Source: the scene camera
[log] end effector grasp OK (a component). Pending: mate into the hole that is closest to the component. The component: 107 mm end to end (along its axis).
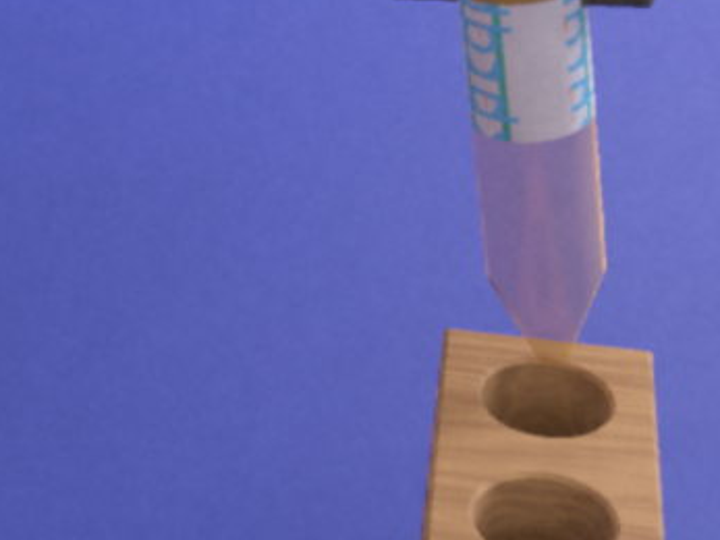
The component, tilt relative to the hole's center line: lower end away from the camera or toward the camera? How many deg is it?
2° away
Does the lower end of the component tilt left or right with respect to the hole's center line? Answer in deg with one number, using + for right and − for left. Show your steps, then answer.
Lower end at (553, 357)
50 mm back along its center line: (533, 128)
If it were straight, that would be at (586, 126)
The difference has a component of 51.9 px left
At about 5.53 px/mm, that's 51.9 / 5.53 = 9.4 mm
Its tail end leans asin(9.4 / 50) = 11° that way, so its lower end points right
So: 11
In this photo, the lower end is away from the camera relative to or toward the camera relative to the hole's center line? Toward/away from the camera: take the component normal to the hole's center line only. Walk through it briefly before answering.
Lower end at (553, 357), hole at (546, 396)
Gap along the axis ≈ 7.1 mm
Pushed straight in, it lands at (549, 387)
Its miss has a component of 9.2 px away from the camera
Scale that way ≈ 2.91 px/mm
Offset = 9.2 / 2.91 = 3.2 mm
So: away
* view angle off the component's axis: 56°
